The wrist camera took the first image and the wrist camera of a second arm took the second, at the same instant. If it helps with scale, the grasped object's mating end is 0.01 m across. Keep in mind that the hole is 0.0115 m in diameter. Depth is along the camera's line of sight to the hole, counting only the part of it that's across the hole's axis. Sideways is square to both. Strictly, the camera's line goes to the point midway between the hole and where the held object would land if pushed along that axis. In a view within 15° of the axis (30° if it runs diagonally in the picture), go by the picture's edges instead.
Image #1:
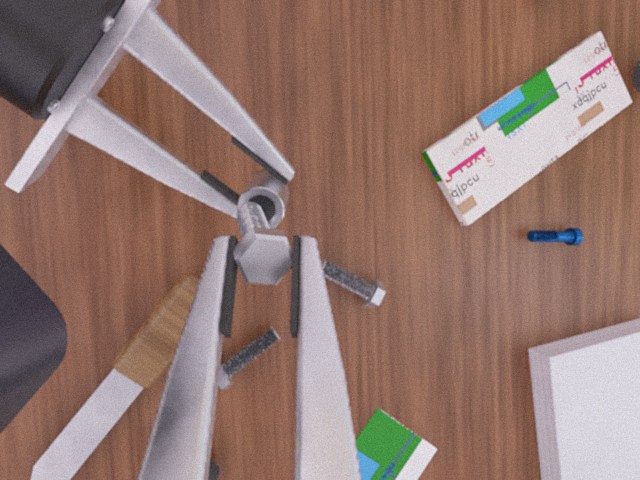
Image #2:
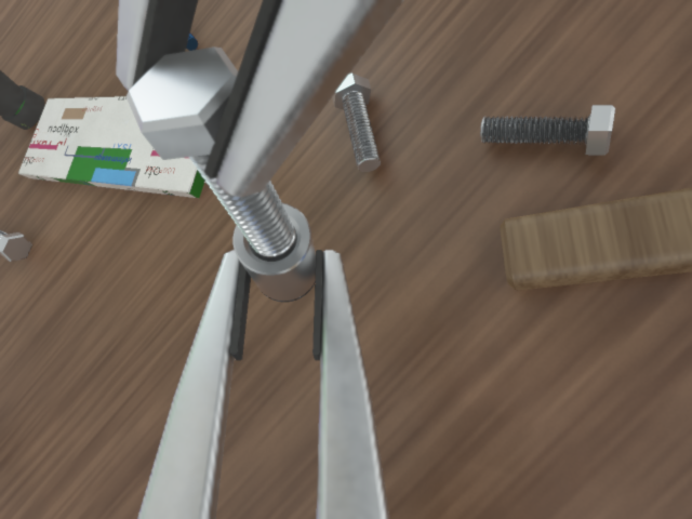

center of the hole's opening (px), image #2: (272, 236)
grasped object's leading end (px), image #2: (274, 237)
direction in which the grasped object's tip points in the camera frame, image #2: [0.19, 0.49, 0.85]
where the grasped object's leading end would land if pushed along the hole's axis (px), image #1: (252, 208)
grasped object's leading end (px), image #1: (249, 214)
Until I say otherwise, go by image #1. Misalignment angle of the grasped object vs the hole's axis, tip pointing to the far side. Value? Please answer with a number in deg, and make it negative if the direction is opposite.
7
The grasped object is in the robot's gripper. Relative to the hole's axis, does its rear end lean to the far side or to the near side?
near side
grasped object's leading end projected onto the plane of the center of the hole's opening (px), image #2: (278, 248)
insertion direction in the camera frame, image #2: [0.00, 0.33, 0.95]
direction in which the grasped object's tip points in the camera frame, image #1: [-0.26, -0.37, 0.89]
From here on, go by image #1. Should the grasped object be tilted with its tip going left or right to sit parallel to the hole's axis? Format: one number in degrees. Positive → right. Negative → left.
14
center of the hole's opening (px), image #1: (260, 210)
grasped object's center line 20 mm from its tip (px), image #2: (239, 179)
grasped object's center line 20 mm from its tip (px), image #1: (256, 233)
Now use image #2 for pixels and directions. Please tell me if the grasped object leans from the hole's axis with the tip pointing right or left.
right
